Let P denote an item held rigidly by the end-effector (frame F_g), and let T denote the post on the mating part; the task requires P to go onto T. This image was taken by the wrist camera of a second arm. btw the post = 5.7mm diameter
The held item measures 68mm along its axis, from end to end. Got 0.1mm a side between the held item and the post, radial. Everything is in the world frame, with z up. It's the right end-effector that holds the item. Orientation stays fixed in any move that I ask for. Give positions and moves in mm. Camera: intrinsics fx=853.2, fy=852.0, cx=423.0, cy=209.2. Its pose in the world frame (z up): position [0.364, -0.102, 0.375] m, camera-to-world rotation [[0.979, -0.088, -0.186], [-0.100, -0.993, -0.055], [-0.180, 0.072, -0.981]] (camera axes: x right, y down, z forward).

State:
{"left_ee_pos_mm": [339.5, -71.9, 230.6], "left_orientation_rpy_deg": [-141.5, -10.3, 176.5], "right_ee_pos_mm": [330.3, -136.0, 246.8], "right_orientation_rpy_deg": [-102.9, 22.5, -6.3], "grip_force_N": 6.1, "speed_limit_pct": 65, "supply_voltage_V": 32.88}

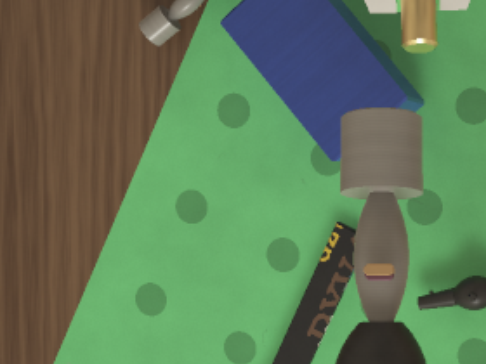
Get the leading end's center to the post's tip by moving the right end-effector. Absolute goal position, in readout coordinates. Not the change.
[338.6, -126.0, 251.3]
